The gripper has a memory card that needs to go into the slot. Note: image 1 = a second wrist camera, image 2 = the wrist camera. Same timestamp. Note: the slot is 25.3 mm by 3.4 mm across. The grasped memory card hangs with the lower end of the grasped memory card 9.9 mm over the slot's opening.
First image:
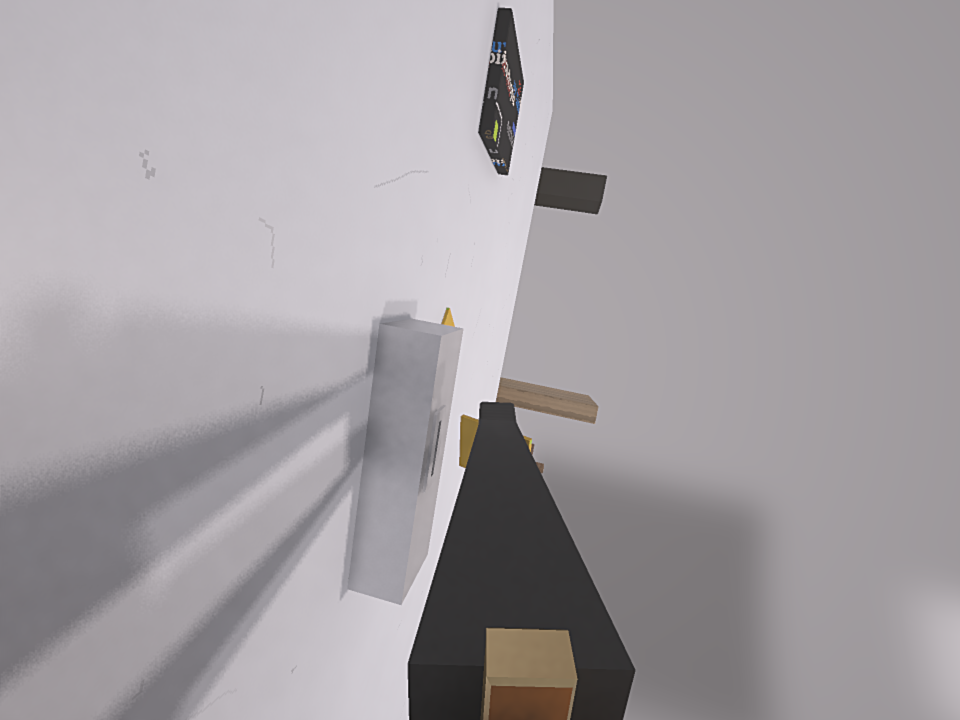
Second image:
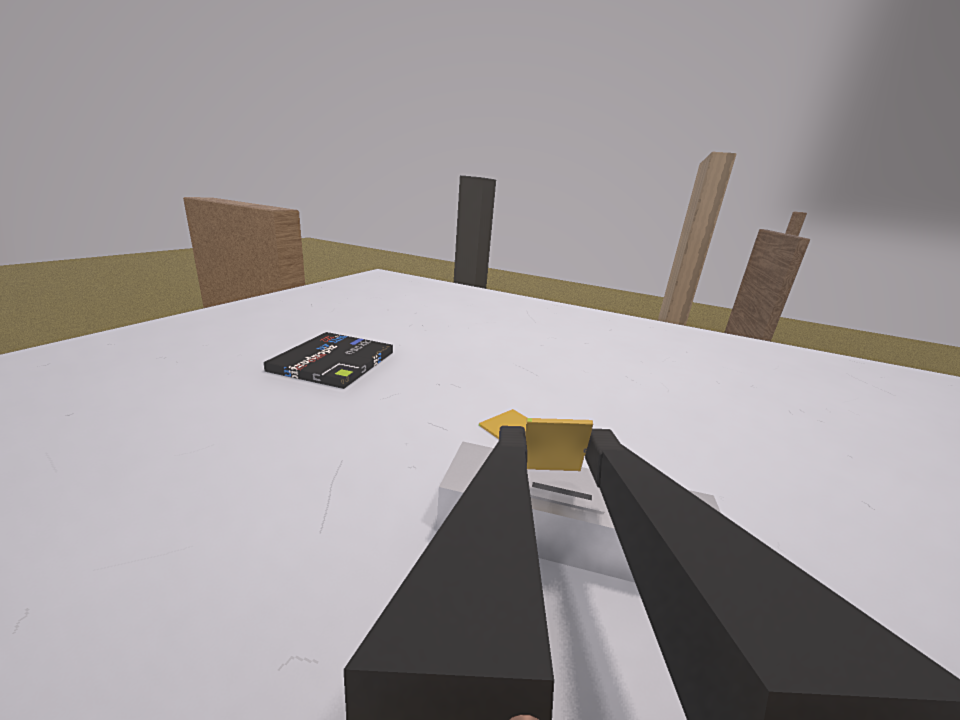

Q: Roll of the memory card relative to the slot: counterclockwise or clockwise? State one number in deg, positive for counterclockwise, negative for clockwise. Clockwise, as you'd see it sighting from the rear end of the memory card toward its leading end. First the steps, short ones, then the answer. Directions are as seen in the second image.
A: Across its leading end, its midline runs from [522, 467] to [580, 469]
Matched to the slot, that would run from [523, 462] to [580, 474]
So it's rolled about 11° counterclockwise
So: 11
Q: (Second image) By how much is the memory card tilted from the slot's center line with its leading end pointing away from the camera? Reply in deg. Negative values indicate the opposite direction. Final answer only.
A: 21
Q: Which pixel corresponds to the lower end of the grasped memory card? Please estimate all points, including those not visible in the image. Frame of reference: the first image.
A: [460, 440]
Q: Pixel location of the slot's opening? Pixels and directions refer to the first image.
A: [436, 448]
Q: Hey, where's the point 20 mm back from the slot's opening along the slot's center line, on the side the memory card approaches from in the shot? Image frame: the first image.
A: [481, 459]
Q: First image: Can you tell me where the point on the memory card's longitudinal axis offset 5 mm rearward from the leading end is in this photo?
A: [470, 444]
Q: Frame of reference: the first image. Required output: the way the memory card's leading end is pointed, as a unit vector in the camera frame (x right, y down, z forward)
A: [-0.85, -0.22, 0.48]
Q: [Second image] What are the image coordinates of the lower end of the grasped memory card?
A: [551, 468]
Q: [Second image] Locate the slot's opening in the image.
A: [561, 490]
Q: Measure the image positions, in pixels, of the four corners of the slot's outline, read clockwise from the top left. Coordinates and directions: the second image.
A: [532, 481], [591, 495], [592, 500], [531, 486]
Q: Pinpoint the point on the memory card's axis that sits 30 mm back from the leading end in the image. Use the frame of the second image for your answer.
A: [559, 424]
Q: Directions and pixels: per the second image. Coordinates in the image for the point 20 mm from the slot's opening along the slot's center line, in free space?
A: [569, 452]
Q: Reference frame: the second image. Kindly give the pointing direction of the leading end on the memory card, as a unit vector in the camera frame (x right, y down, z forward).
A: [0.00, 0.73, 0.68]
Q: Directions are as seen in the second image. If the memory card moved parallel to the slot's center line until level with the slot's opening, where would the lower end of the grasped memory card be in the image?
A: [547, 487]
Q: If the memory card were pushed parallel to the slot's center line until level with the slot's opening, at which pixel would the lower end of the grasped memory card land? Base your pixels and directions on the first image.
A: [438, 435]
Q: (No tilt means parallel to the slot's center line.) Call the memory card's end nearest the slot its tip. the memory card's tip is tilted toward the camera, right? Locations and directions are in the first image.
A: no
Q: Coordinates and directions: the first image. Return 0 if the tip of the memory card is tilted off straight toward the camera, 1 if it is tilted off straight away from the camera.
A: 1
